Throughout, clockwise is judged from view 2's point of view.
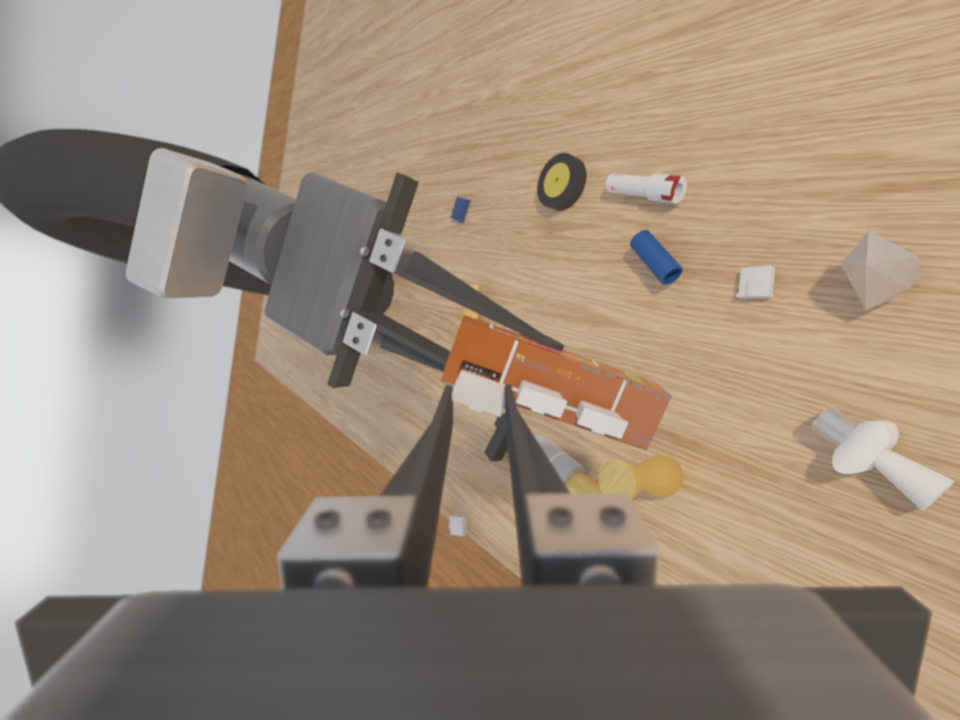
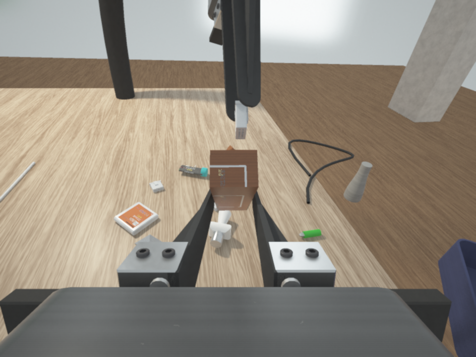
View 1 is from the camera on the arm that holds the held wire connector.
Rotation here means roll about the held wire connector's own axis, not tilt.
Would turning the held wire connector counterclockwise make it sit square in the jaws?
No
